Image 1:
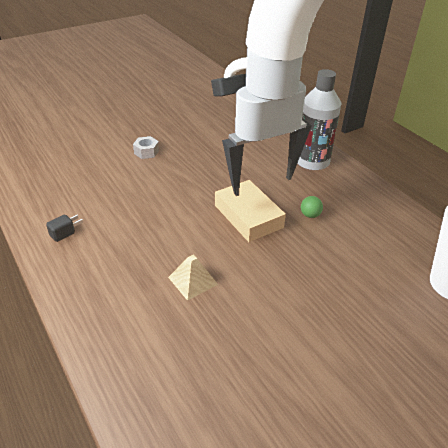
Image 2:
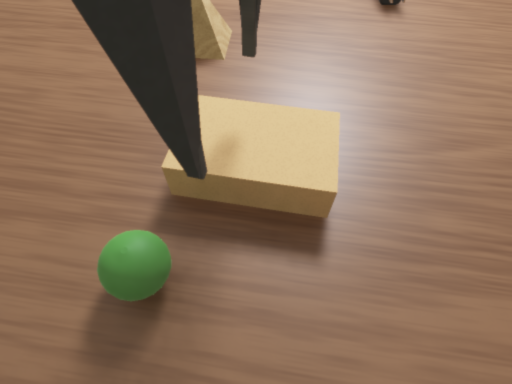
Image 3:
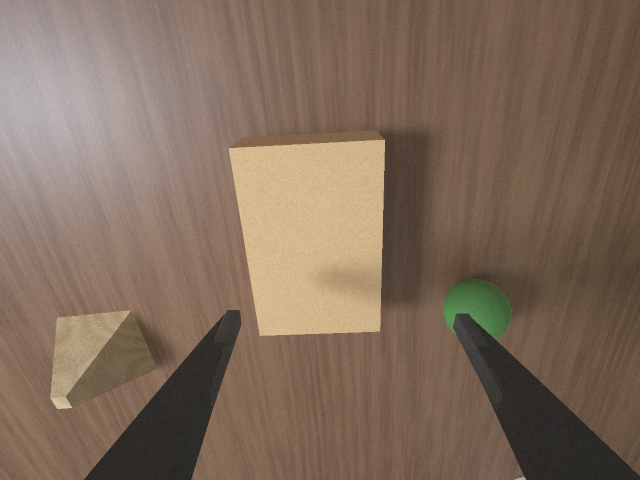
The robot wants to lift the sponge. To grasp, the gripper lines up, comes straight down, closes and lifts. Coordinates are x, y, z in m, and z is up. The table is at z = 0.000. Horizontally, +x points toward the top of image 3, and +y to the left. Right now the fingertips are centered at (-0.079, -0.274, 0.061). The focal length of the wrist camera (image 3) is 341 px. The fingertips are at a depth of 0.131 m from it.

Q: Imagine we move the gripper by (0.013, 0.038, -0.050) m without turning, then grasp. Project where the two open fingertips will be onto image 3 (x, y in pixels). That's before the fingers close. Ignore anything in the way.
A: (185, 232) and (348, 234)

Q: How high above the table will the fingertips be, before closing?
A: 0.010 m

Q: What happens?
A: A finger hits the sponge on the way in.
